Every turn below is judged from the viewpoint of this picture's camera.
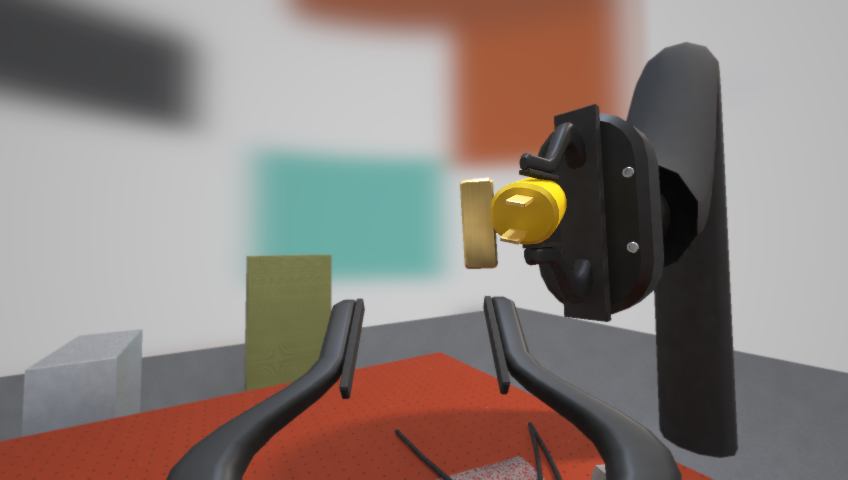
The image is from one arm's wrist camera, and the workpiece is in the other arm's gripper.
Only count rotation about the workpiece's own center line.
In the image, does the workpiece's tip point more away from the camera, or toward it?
toward
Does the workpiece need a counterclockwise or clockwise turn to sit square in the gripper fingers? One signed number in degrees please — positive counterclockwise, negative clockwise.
15
